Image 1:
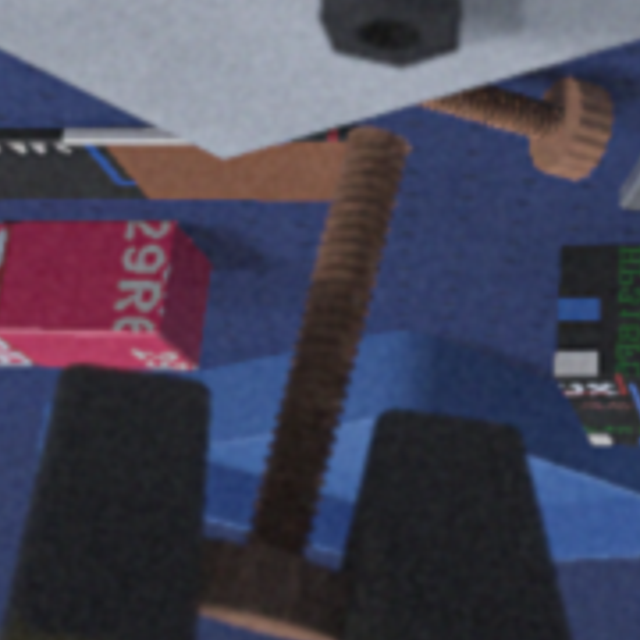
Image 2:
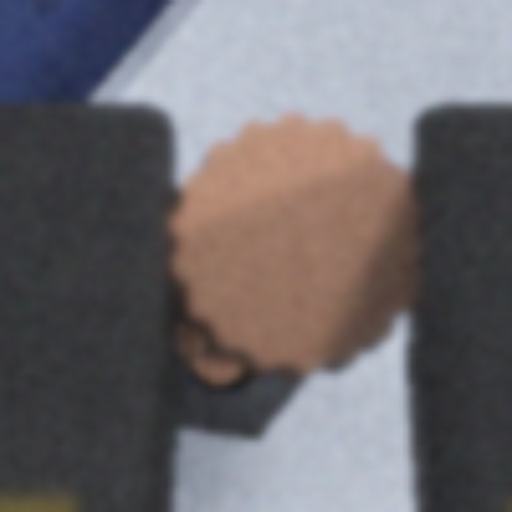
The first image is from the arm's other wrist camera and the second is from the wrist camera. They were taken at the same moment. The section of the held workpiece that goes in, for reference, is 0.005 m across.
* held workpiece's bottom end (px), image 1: (379, 139)
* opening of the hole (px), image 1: (389, 35)
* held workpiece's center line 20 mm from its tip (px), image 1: (316, 386)
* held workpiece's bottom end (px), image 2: (219, 341)
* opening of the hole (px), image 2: (224, 352)
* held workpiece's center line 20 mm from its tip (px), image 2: (256, 294)
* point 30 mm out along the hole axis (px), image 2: (203, 309)
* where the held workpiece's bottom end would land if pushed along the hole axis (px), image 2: (224, 352)
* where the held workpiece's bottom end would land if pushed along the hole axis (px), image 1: (389, 35)
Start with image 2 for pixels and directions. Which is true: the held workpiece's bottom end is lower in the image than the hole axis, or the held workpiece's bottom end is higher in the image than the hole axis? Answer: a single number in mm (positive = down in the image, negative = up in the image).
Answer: 0.0
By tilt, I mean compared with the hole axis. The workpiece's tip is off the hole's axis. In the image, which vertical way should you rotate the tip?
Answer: Up
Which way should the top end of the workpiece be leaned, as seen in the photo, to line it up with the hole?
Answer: Left
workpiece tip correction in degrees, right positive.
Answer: 8
